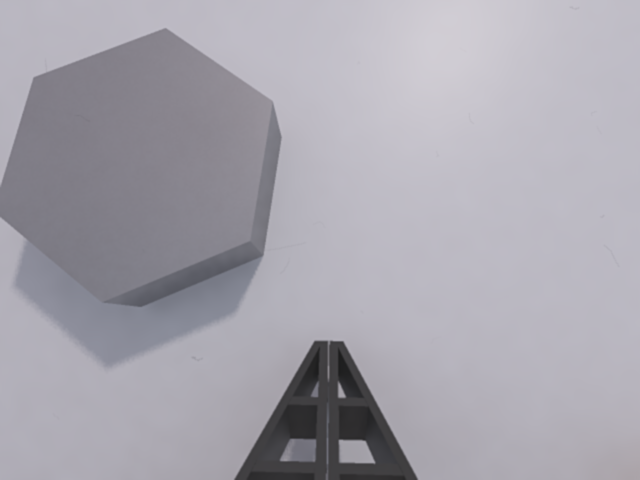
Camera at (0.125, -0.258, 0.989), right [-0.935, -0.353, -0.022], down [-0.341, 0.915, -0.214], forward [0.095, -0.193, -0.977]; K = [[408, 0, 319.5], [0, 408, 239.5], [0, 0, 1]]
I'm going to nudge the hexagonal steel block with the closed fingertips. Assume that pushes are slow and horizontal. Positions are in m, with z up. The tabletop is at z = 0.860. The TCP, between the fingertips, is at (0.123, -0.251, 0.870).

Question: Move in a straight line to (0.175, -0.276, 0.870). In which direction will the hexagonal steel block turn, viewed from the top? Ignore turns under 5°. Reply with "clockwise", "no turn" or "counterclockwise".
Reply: no turn

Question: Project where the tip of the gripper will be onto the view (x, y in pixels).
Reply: (197, 212)

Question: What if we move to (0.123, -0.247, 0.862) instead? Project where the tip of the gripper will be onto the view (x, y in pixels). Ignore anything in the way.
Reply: (324, 367)
